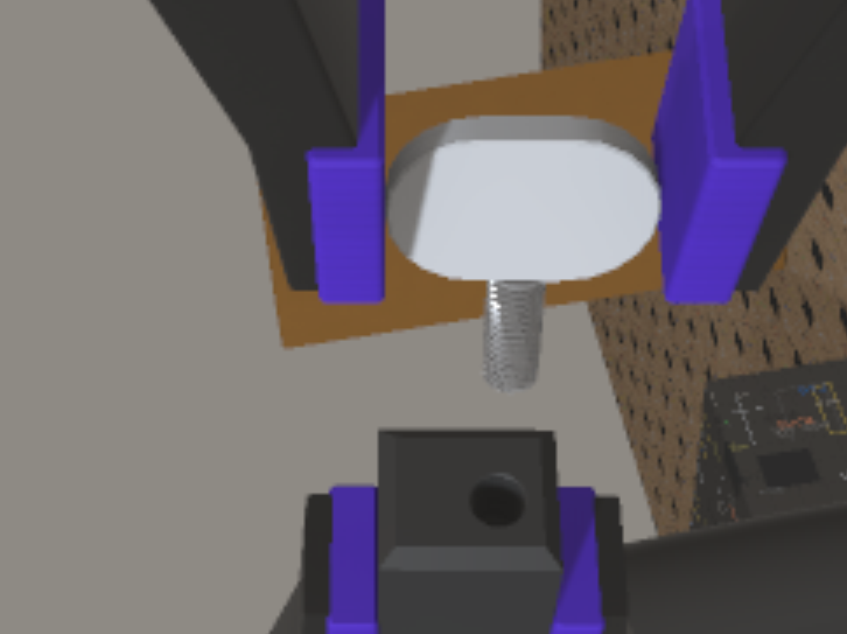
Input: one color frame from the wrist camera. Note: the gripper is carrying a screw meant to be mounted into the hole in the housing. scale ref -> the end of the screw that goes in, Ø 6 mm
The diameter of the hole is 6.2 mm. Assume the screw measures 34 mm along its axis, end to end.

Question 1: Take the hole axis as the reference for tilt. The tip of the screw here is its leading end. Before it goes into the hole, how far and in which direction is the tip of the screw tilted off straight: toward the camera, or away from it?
13° toward the camera

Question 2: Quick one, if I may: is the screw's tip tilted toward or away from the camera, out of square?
Toward

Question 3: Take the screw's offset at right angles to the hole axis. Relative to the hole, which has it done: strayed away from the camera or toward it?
away

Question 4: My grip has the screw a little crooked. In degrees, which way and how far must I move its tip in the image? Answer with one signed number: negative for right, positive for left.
2°

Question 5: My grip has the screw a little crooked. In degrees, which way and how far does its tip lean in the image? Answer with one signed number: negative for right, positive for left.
-2°
